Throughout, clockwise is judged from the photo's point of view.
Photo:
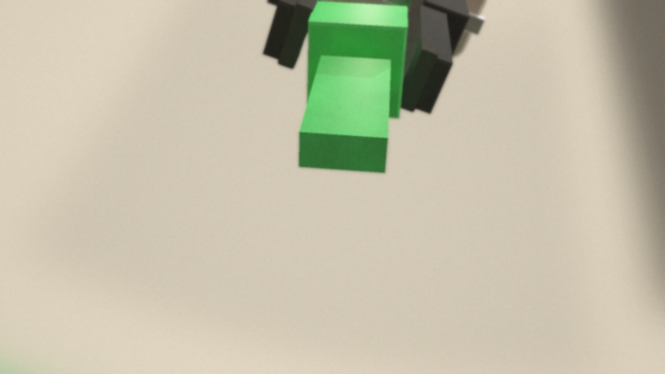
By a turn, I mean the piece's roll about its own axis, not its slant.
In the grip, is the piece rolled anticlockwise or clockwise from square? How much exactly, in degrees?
17° anticlockwise
